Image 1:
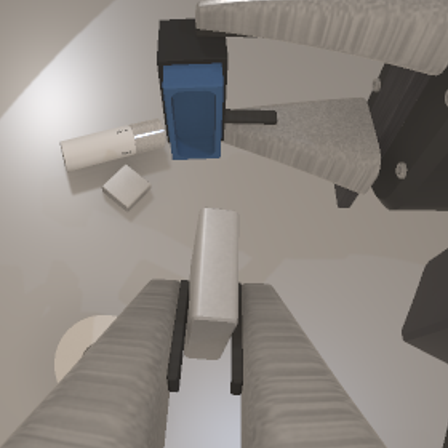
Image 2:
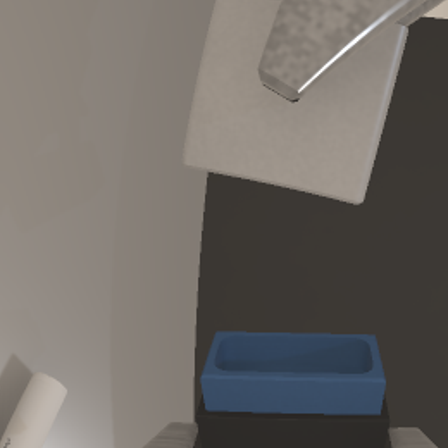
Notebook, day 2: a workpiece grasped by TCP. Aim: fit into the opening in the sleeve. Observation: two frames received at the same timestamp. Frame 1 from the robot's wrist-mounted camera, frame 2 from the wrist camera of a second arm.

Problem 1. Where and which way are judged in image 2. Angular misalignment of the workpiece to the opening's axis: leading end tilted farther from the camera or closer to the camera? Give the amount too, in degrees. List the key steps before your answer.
If it were straight, the workpiece would be seen about 78° from end-on
It's seen about 83° from end-on
Its rear end leans 83 - 78 = 5° farther from the camera, so its leading end points closer to the camera
So: Closer, 5 deg
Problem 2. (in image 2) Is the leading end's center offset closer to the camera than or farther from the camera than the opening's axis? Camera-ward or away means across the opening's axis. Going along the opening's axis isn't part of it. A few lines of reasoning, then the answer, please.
Image 2: leading end at (273, 180), opening at (293, 353)
Image 1: leading end at (212, 240), opening at (194, 127)
Let g be the gap along the axis, d the offset away from image 2's camera, and s the offset to the right in image 2
s ≈ -3.0 mm
In image 2 it looks 22.3 mm out along the axis: 0.82 g + 0.58 d + 0.01 s = 22.3
In image 1 it looks 2.9 mm across the axis (right is positive): -1.0 d - 0.06 s = 2.9
Solving: g = 29.2 mm, d = -2.7 mm
So: Closer
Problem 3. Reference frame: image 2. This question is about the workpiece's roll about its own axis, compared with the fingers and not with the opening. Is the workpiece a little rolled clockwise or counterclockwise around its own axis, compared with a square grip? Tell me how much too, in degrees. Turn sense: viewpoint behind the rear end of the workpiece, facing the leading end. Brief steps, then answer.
Across its leading end, its midline runs from (191, 165) to (358, 201)
Square in the fingers, that would run from (188, 166) to (358, 200)
So it's rolled about 7° clockwise
So: Clockwise, 7 deg
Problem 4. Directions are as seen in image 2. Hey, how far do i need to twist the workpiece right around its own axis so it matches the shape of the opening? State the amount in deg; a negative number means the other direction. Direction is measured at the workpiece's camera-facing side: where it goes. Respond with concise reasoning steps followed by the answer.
Across its leading end, its midline runs from (191, 165) to (358, 201)
Matched to the opening, that would run from (188, 166) to (358, 200)
So it's rolled about 7° left
So: 7
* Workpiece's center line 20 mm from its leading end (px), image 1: (208, 326)
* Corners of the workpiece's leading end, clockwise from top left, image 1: (202, 206), (237, 210), (221, 267), (192, 264)
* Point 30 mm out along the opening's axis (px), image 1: (199, 239)
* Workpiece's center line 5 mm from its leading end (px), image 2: (281, 144)
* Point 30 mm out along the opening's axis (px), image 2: (295, 172)
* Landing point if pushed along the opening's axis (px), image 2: (275, 363)
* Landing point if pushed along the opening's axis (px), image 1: (206, 133)
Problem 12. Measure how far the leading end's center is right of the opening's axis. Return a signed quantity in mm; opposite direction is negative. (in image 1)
2.9
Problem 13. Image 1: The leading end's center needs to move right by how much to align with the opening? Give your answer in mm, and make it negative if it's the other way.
-2.9
